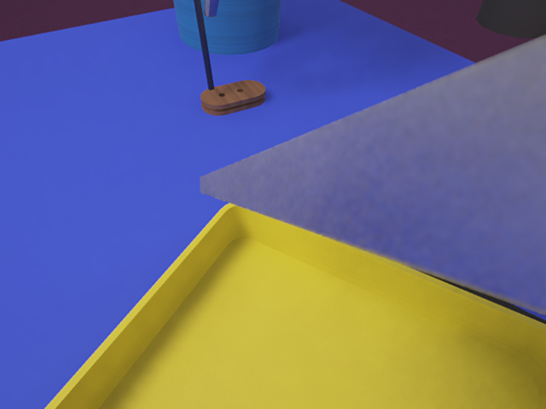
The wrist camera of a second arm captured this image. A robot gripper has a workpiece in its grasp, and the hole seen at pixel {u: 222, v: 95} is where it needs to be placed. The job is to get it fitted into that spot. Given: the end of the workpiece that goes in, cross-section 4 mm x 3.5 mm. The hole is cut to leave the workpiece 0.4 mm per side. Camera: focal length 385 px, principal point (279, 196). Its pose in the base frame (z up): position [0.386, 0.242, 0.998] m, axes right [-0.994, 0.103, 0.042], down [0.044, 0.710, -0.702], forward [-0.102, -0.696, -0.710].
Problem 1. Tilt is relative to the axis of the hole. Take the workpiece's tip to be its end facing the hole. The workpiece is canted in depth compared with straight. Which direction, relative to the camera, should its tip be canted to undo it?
Away from the camera

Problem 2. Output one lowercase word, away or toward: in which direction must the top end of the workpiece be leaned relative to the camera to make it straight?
toward

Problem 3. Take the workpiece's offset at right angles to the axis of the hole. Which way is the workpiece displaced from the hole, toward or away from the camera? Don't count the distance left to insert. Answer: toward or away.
toward

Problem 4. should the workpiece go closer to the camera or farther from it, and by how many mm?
farther from the camera, 2.6 mm

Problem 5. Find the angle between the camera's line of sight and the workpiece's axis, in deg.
66

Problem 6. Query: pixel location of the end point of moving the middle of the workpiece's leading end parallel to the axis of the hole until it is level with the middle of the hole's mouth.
(212, 97)

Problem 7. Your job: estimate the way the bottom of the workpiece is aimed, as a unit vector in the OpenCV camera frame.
[0.04, 0.76, 0.65]

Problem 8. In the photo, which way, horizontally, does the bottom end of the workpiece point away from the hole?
Right

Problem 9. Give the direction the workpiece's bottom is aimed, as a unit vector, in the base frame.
[-0.07, 0.09, -0.99]

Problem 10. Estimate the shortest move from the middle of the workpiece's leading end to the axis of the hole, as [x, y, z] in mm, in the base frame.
[-6.6, -3.0, 0.0]

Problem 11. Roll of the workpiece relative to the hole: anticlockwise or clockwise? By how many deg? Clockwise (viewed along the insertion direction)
Hard to tell from this view: probably between 17° clockwise and 56° anticlockwise. A closer look or another angle would help.

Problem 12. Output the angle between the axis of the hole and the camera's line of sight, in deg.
59

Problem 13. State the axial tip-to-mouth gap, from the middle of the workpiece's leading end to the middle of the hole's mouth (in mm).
6.1

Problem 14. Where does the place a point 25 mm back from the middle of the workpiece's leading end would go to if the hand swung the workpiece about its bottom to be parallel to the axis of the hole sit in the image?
(208, 51)

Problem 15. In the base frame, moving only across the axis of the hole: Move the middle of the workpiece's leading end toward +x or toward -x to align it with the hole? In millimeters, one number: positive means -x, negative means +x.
6.6

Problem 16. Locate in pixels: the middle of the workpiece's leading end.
(211, 89)

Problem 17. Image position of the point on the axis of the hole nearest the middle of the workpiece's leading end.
(221, 86)

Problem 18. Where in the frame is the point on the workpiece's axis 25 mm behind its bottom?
(205, 50)
